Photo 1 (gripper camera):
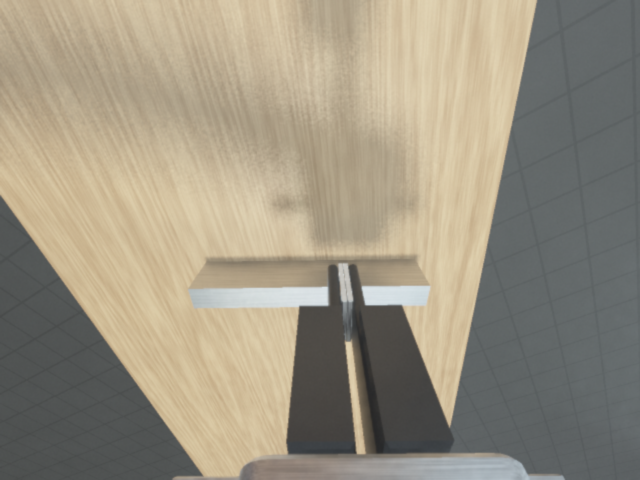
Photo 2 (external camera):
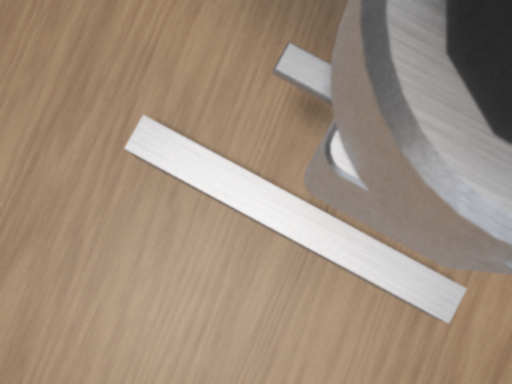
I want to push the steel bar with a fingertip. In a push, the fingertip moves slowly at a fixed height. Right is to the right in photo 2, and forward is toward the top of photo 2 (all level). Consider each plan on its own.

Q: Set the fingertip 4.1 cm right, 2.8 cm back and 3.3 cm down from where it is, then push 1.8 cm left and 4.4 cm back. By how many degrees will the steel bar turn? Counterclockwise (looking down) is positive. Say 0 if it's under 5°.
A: -23

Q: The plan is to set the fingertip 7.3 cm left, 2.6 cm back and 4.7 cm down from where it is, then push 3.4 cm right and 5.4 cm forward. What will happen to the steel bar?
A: It slides, and turns clockwise by about 40° (seen from above).

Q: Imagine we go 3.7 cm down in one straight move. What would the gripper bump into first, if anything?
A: Nothing

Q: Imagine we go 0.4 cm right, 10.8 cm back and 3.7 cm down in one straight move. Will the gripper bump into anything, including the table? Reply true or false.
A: false
